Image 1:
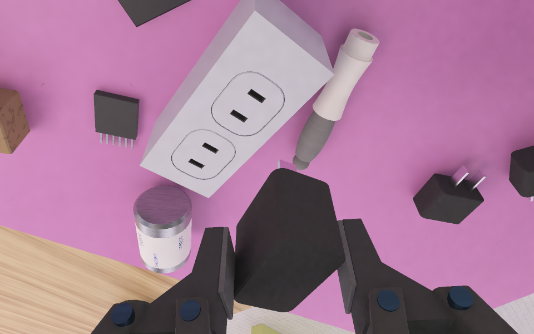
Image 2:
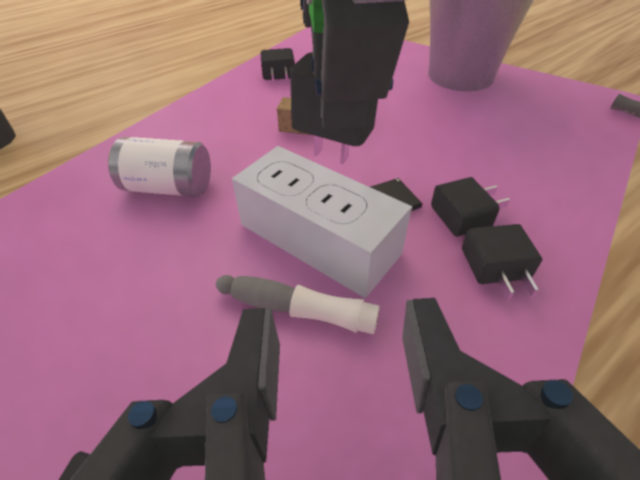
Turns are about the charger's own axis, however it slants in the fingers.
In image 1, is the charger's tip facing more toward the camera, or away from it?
Away
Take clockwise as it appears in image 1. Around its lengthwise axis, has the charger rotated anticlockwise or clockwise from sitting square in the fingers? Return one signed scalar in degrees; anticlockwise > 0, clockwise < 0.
-30
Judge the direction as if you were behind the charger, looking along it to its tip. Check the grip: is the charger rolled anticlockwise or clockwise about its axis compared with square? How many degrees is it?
Clockwise, 30°
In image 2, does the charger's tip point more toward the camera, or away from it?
Away
